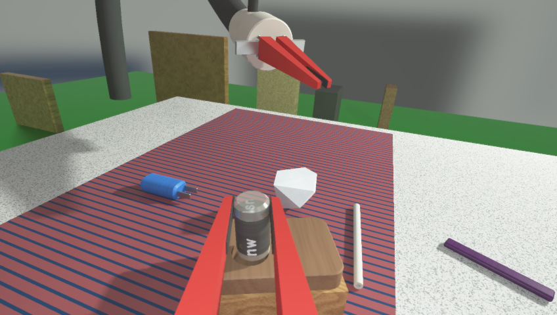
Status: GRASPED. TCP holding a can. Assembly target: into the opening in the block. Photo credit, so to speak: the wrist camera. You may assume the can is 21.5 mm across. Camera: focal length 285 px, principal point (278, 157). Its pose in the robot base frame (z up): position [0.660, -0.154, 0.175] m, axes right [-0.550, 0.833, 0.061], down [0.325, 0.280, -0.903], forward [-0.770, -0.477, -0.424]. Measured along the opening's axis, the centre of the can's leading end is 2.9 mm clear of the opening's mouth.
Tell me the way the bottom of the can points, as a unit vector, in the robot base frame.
[-0.06, 0.02, -1.00]

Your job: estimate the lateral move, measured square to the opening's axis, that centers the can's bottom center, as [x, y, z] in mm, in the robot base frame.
[-0.4, -3.0, 0.0]

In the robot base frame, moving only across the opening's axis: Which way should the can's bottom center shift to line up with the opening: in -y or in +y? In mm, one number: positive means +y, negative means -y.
-3.0

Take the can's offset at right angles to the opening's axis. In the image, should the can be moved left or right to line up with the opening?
Left

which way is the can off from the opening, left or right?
right

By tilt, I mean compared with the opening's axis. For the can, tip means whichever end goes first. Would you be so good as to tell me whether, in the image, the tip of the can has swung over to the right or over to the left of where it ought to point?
It has swung 3° over to the right.

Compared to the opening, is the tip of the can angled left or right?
Right.

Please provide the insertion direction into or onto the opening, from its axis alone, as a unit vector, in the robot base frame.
[0.00, 0.00, -1.00]
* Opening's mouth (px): (250, 251)
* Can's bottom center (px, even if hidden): (253, 250)
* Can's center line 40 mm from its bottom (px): (251, 200)
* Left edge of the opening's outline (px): (231, 251)
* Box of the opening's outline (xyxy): [231, 238, 269, 265]
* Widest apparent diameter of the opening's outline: 38 px
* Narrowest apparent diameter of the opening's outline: 27 px
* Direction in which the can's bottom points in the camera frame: [-0.01, 0.89, 0.46]
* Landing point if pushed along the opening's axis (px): (253, 253)
